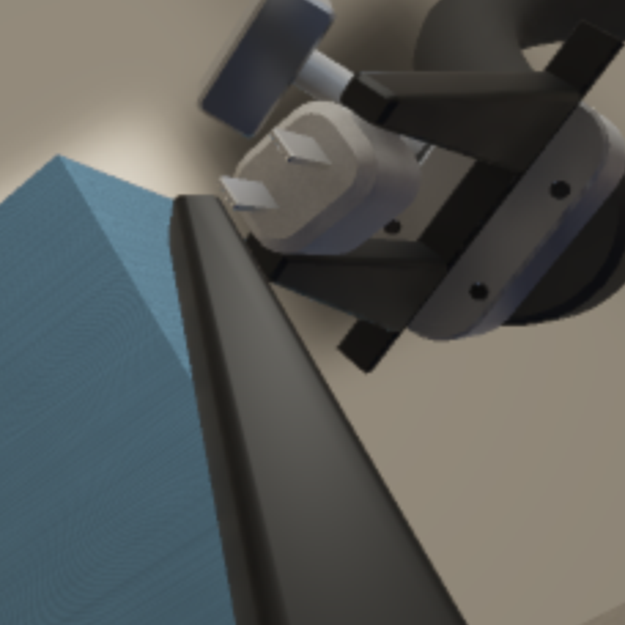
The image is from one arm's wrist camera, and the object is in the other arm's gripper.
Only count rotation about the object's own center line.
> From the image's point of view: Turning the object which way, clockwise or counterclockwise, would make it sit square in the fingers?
Counterclockwise
